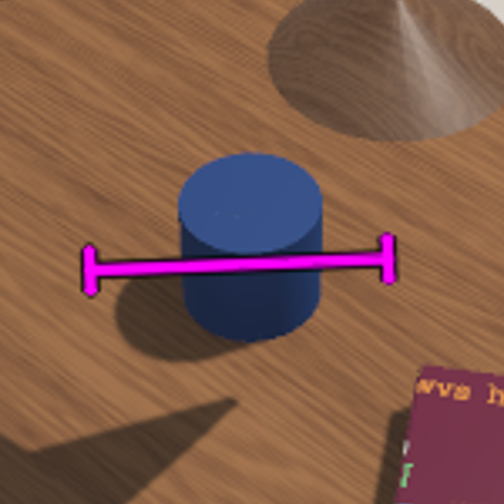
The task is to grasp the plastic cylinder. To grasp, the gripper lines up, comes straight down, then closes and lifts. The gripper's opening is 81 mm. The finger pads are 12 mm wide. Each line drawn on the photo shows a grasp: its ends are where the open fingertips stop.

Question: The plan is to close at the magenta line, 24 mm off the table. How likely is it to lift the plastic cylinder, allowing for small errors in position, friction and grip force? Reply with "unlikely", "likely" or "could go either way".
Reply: likely
